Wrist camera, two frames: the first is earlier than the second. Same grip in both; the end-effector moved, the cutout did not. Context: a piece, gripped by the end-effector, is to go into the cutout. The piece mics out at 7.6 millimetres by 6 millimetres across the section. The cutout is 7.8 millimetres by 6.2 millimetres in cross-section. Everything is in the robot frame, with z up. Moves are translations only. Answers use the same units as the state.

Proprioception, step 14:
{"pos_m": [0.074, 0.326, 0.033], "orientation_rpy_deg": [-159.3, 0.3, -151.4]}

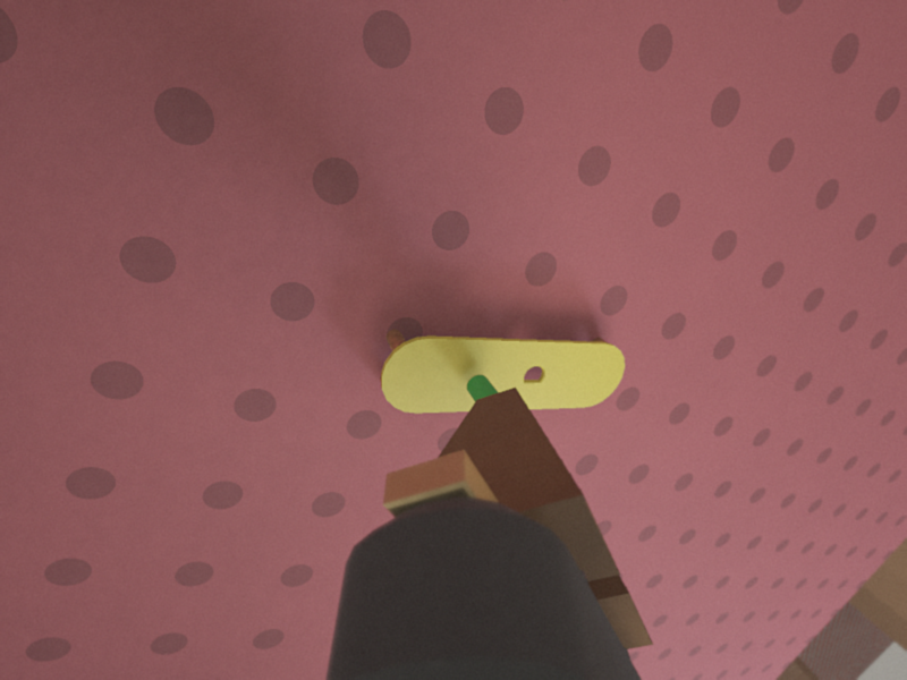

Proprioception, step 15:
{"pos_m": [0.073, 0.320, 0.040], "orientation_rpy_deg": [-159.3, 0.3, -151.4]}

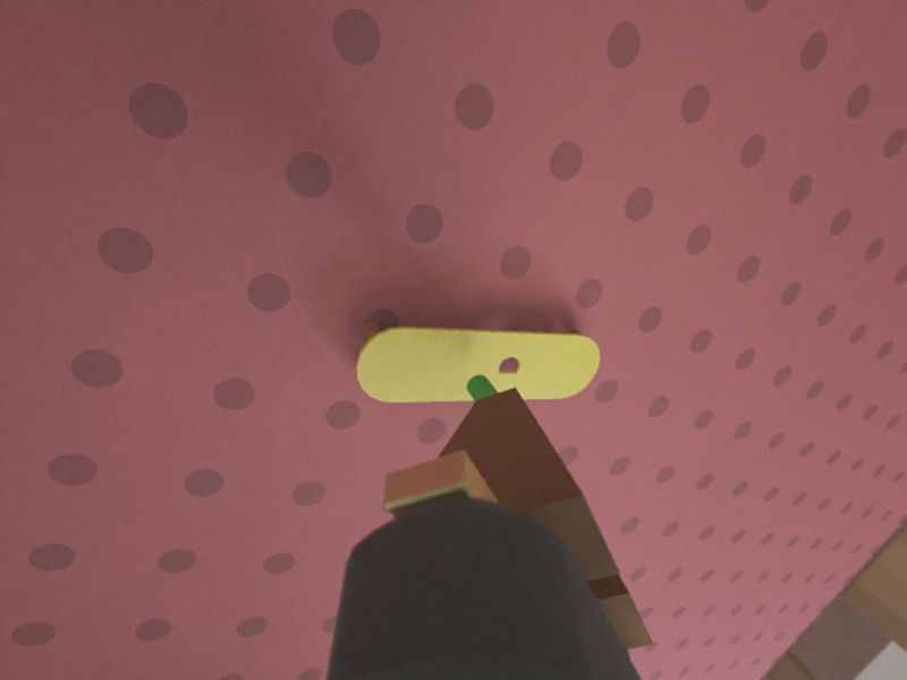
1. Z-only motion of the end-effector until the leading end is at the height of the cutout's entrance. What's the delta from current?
[0.000, 0.000, -0.010]
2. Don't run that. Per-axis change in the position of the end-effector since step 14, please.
[-0.001, -0.006, 0.007]
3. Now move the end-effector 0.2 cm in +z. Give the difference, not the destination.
[0.000, 0.000, 0.002]
